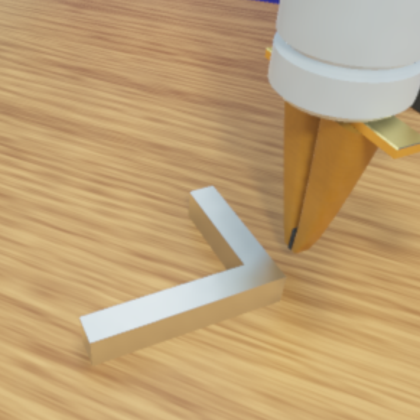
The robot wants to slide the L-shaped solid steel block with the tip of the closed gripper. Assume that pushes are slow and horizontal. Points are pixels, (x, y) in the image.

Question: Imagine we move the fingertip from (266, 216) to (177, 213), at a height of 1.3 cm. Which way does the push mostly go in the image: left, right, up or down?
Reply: left

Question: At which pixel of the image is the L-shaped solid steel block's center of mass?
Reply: (202, 278)

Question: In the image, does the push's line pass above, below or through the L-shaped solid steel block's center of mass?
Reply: Above it

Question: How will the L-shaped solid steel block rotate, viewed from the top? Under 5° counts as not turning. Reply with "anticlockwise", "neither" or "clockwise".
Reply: anticlockwise
